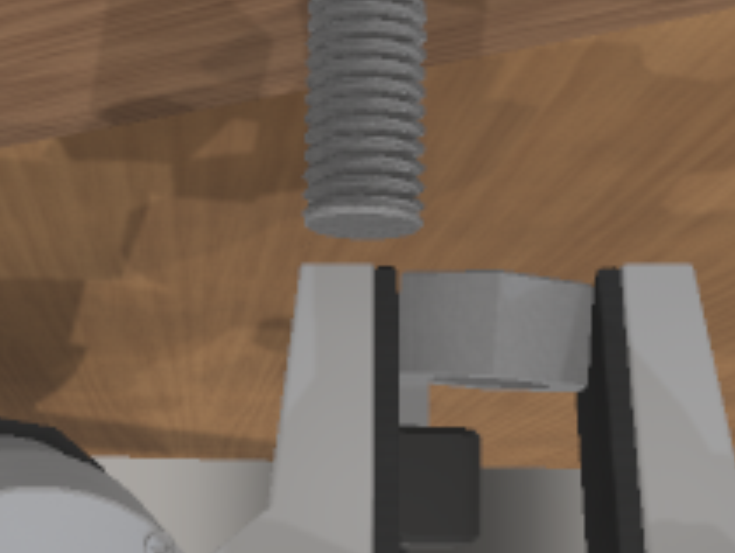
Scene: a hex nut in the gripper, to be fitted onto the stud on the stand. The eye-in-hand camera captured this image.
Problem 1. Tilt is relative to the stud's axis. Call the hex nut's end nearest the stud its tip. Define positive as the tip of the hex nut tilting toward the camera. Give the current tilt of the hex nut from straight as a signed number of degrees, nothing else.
4
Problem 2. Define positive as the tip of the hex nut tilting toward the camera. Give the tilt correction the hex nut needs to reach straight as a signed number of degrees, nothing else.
-4
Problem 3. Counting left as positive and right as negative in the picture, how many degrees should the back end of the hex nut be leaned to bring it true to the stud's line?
-3°
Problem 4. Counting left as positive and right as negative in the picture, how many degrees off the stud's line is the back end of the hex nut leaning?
3°
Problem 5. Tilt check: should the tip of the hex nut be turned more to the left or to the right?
left
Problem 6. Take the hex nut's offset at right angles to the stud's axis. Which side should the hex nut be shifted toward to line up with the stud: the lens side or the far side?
the lens side
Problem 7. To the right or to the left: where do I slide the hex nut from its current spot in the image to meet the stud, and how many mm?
To the left, 11.0 mm
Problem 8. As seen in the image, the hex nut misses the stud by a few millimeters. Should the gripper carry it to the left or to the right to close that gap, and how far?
To the left, 11.0 mm
